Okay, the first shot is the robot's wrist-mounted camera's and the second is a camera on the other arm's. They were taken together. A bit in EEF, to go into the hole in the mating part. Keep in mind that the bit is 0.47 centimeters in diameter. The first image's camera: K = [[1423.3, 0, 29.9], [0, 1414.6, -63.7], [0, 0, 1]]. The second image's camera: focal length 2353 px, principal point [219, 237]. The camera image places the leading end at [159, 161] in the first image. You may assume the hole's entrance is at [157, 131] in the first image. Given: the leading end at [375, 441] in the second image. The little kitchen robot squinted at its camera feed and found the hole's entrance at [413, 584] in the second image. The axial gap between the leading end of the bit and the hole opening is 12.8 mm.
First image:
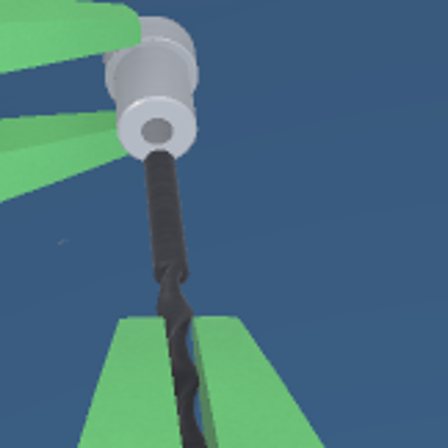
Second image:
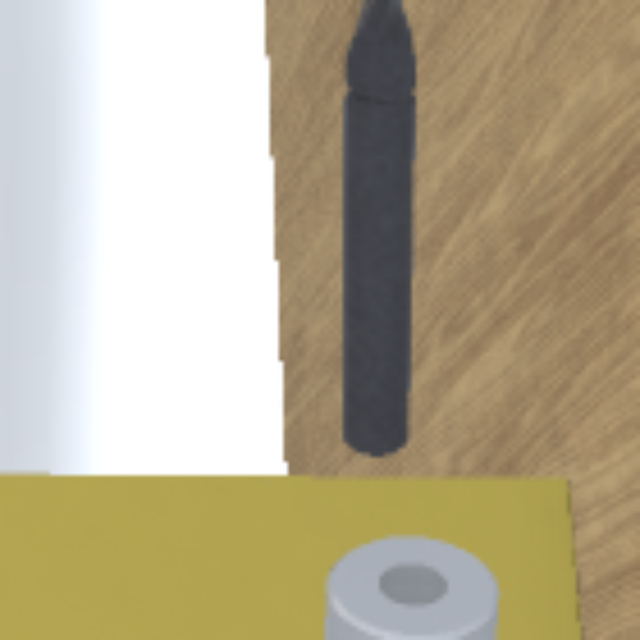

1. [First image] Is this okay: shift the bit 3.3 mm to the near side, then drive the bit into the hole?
No. That move goes the wrong way. Move the bit 3.3 mm to the far side. Then slide it straight in.
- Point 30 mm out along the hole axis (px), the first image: [169, 251]
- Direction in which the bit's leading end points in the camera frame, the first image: [0.02, -0.41, 0.91]
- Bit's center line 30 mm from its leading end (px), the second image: [380, 56]
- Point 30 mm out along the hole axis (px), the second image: [433, 227]
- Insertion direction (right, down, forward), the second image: [-0.01, 0.88, 0.48]
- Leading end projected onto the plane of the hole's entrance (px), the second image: [369, 586]
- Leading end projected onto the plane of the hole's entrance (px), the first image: [154, 114]
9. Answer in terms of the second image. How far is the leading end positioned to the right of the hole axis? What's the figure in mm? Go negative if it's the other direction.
-3.2
